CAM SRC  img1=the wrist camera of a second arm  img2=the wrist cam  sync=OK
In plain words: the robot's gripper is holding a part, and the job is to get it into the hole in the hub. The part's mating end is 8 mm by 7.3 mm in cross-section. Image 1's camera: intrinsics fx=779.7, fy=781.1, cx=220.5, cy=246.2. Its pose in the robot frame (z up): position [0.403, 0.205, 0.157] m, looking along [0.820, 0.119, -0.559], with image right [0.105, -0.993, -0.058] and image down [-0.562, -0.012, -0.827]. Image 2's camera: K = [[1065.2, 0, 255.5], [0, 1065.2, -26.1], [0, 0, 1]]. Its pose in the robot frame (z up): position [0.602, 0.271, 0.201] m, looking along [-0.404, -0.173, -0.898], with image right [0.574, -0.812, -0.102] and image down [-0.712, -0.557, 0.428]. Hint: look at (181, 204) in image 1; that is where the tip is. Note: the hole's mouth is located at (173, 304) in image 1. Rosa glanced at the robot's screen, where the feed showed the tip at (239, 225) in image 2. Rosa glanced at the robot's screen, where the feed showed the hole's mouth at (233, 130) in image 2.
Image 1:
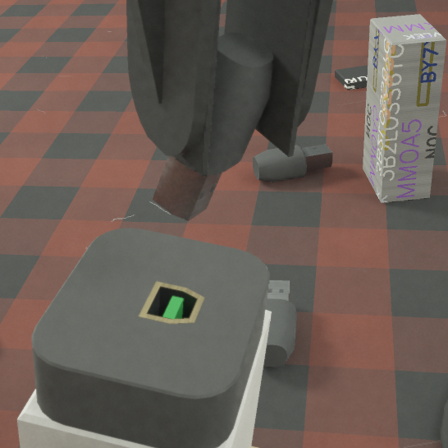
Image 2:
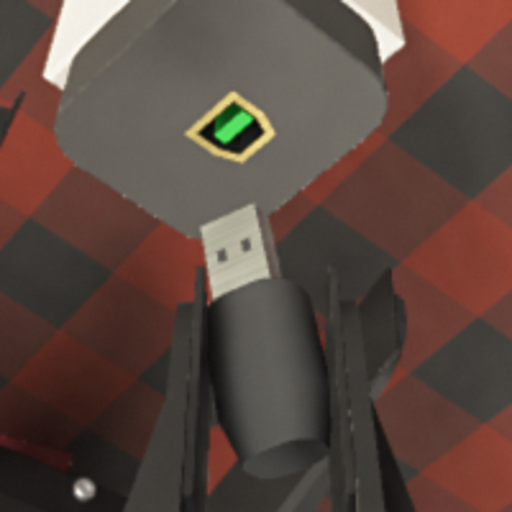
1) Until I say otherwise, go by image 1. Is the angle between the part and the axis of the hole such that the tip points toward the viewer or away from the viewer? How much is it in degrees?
6° away
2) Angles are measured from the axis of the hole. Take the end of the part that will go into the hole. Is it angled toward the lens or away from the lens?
Away from the lens
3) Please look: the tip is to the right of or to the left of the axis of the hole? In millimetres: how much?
0 mm
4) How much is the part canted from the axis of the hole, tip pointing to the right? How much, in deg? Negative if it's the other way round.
-15
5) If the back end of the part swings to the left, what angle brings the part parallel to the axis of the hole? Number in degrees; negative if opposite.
15
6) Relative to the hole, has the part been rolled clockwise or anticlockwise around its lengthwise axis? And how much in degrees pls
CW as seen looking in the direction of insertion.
20° clockwise
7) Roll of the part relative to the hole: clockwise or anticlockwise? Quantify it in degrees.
20° clockwise
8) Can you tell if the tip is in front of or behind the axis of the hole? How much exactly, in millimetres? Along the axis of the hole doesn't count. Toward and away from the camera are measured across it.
2 mm behind
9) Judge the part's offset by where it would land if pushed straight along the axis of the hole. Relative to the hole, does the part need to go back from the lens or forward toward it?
Forward toward the lens, 2 mm.
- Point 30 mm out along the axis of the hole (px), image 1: (180, 167)
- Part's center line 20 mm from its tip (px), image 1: (218, 111)
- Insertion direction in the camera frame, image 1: [-0.08, 0.81, 0.59]
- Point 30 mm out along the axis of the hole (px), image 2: (229, 279)
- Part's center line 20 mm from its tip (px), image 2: (267, 364)
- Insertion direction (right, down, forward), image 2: [0.00, -0.51, 0.86]
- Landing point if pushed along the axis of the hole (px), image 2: (241, 123)
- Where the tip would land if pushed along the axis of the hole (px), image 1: (175, 298)
